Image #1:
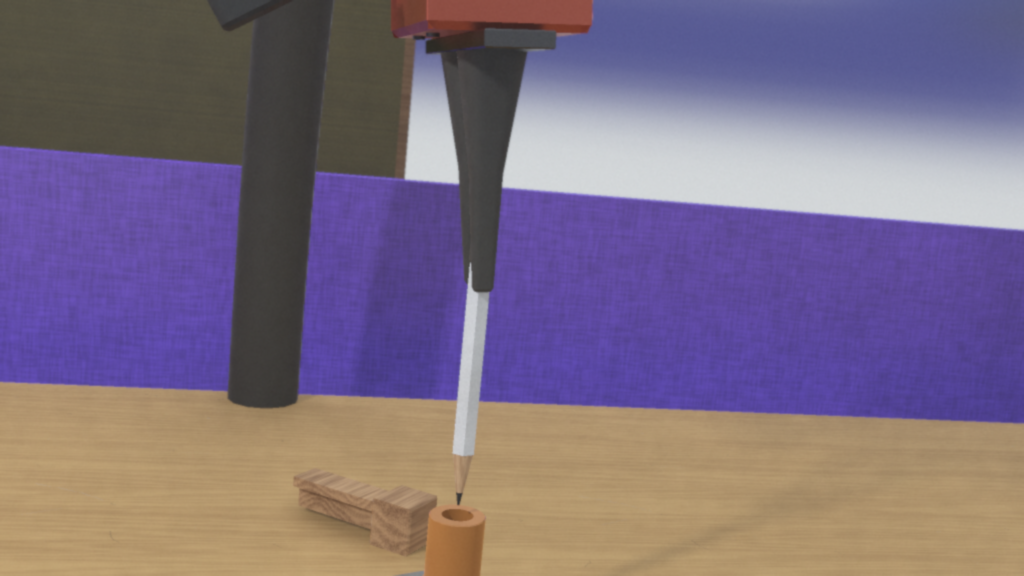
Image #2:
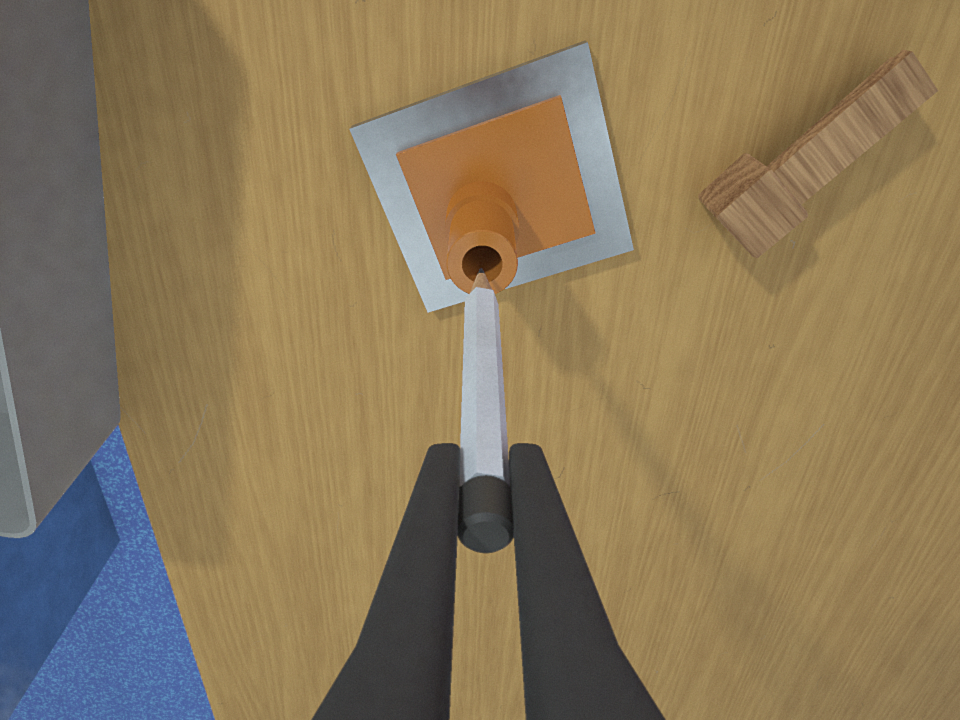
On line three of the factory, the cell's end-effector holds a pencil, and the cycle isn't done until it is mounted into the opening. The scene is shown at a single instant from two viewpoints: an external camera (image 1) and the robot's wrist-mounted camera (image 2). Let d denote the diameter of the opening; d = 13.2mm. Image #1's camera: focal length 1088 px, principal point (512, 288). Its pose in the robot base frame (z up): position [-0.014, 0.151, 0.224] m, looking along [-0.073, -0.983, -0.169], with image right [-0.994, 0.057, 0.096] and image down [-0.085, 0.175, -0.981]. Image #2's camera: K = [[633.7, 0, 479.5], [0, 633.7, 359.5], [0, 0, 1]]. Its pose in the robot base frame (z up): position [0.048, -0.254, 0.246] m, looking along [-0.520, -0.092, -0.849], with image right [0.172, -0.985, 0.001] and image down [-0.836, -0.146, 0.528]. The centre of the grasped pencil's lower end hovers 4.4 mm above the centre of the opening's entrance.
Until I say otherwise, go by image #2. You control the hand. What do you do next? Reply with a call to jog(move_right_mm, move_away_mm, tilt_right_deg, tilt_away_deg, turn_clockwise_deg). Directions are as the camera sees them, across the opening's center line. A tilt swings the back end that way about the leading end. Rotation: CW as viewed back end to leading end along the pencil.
jog(0.3, 0.2, 0, 0, 0)
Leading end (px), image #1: (458, 505)
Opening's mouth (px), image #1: (457, 514)
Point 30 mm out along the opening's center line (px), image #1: (464, 444)
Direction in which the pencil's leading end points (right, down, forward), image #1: [-0.10, 0.98, 0.16]
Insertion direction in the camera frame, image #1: [-0.10, 0.98, 0.17]
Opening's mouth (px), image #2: (482, 264)
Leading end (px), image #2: (481, 269)
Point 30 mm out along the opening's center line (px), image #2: (482, 307)
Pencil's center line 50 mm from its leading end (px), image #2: (482, 351)
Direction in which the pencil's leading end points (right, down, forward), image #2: [-0.01, -0.53, 0.85]
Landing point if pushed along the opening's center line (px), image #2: (481, 264)
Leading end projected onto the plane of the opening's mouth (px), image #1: (457, 515)
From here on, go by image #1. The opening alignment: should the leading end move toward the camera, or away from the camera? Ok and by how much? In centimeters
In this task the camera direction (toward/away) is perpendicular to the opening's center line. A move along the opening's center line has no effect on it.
Away, 0.04 cm
